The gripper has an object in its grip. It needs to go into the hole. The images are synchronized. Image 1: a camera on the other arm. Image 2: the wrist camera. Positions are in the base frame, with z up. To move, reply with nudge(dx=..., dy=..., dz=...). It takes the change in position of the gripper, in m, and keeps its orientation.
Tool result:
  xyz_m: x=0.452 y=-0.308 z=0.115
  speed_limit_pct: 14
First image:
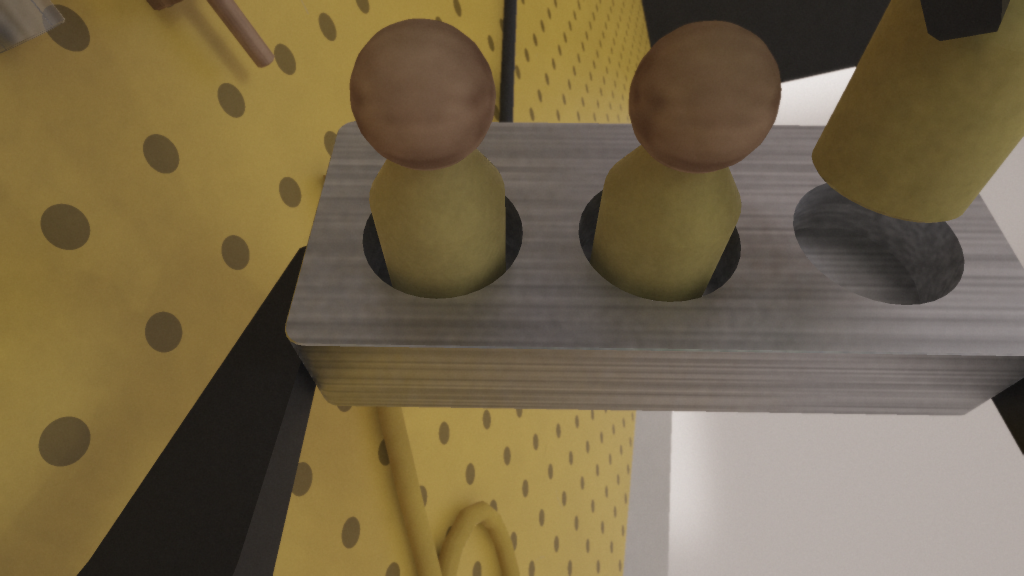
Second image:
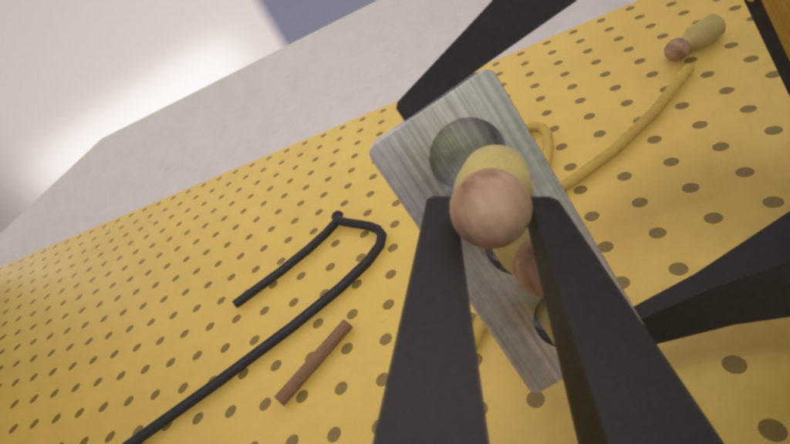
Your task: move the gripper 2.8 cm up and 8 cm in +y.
nudge(dx=0.000, dy=0.080, dz=0.028)
